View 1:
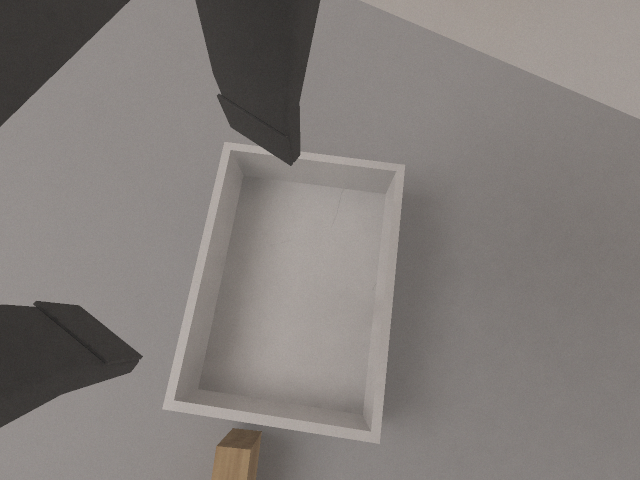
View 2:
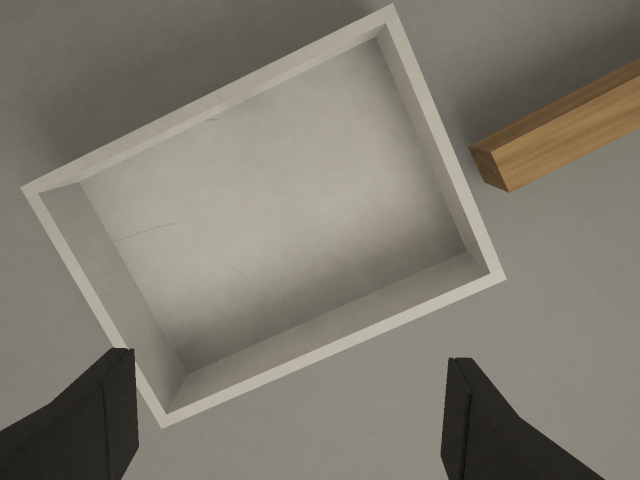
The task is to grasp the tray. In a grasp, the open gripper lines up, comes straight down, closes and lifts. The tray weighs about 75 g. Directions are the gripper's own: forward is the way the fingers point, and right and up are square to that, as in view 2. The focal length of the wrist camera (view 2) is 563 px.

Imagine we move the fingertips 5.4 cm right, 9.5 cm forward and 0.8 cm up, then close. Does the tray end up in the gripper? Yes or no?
Yes

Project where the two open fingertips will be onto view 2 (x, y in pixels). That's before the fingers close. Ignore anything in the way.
(372, 250) and (540, 255)
